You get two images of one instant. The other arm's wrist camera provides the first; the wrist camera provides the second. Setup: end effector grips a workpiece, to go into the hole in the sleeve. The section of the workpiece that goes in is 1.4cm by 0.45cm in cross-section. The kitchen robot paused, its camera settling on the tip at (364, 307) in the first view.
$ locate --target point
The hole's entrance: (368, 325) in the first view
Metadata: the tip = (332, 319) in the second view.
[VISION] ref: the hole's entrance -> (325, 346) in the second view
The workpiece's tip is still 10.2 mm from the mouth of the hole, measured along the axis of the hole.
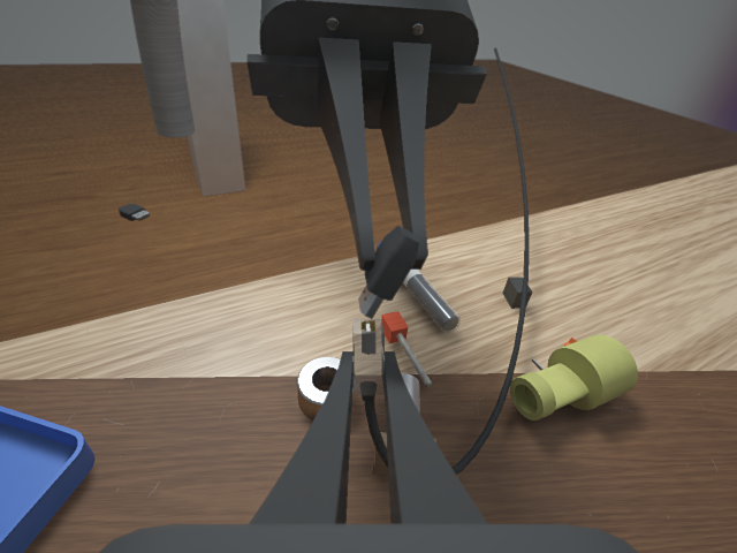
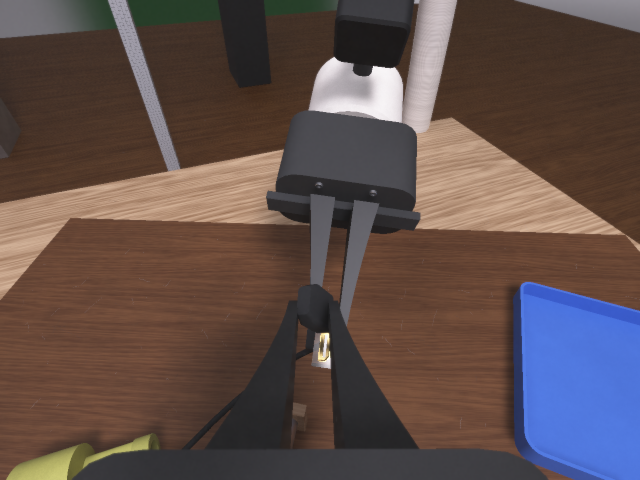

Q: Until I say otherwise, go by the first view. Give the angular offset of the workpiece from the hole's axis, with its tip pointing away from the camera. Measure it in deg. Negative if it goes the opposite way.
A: 10.6
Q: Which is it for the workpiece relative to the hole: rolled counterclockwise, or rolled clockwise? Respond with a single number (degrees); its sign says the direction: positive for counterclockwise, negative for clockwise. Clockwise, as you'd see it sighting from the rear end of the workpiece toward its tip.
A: 7.0
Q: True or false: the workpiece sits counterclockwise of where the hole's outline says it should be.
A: True.
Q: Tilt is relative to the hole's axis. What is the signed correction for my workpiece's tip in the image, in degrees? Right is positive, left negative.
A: 28.9°
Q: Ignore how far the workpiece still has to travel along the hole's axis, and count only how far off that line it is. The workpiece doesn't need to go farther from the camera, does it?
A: Yes, it does.
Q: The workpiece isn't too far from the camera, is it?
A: No, it isn't.
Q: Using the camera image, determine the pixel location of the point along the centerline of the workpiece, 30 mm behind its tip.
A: (408, 234)
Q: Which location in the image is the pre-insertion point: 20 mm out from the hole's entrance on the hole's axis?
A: (367, 274)
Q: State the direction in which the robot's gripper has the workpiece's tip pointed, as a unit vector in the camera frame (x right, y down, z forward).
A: [-0.48, 0.83, 0.28]
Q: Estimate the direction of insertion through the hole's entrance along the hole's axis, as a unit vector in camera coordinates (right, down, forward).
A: [0.00, 0.99, 0.14]
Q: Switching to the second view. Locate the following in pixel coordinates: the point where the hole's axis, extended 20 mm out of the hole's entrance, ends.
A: (326, 347)
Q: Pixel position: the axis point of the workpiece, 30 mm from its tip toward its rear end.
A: (303, 300)
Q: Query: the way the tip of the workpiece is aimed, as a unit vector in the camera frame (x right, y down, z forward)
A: [0.44, 0.45, 0.78]
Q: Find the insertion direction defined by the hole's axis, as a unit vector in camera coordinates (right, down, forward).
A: [-0.02, 0.27, 0.96]
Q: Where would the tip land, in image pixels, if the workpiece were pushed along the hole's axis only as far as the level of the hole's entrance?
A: (331, 320)
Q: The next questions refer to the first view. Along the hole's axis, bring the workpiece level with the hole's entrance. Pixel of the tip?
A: (364, 336)
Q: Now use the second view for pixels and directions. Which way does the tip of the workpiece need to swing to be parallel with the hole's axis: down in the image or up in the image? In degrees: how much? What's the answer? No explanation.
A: Up, 13.2°
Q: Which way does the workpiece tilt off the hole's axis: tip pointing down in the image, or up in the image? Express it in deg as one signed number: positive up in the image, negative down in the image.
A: -13.2
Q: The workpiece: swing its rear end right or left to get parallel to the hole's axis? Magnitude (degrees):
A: Right, 27.2°
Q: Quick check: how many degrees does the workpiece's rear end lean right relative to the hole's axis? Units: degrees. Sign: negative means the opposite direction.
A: -27.2
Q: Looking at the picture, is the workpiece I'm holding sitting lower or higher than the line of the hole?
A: higher
